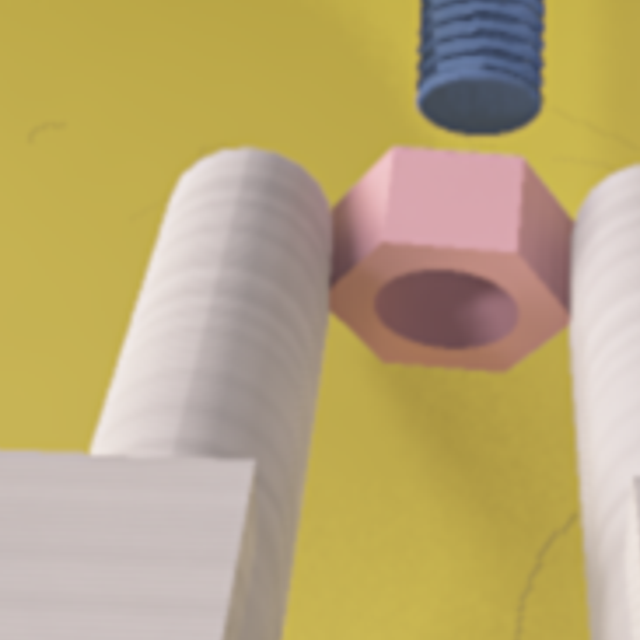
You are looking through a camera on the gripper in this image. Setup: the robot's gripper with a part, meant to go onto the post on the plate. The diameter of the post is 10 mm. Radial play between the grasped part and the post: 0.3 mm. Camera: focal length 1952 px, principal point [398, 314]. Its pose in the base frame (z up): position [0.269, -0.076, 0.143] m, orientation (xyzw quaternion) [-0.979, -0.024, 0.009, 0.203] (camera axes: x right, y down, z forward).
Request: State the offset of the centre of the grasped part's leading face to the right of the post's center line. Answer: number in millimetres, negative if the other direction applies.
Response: -1.5

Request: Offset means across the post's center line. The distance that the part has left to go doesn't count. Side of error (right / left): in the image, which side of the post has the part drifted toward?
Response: Left

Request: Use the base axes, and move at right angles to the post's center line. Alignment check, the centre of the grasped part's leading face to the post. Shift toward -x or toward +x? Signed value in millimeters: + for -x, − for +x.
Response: -1.5

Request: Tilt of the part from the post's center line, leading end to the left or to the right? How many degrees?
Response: 3° right

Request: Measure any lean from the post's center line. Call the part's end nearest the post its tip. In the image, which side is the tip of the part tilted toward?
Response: Right

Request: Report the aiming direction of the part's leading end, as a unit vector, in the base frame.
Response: [0.04, 0.99, -0.16]

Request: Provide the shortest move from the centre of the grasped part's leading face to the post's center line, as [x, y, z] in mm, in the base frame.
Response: [1.5, 0.0, 0.0]

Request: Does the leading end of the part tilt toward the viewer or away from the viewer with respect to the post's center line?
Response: Away

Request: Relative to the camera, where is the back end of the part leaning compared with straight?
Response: Toward the camera

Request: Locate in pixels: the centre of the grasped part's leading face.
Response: [455, 214]

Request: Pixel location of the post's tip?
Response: [479, 108]

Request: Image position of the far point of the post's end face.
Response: [477, 138]

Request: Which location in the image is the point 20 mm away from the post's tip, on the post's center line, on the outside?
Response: [471, 350]

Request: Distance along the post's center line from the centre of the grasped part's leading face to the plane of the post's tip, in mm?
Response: 9.1 mm

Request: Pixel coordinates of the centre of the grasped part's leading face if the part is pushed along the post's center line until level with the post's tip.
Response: [459, 107]

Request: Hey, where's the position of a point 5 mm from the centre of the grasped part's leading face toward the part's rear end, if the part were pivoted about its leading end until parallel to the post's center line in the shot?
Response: [453, 276]
